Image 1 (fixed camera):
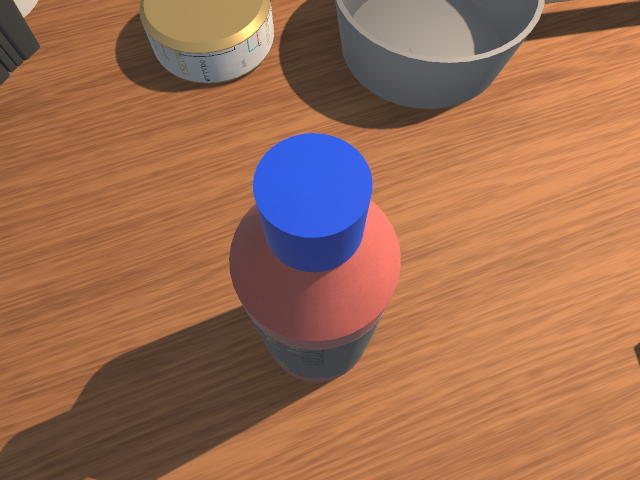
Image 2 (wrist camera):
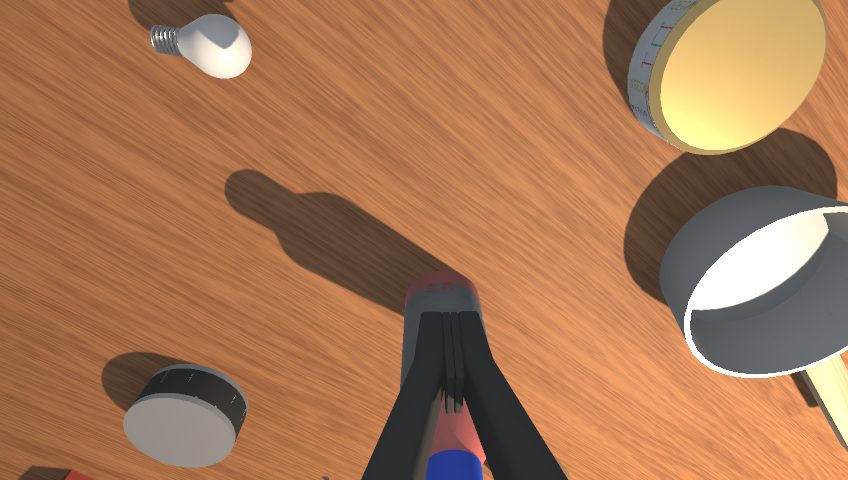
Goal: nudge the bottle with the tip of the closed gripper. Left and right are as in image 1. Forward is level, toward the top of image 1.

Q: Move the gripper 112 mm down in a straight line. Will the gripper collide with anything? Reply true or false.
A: false
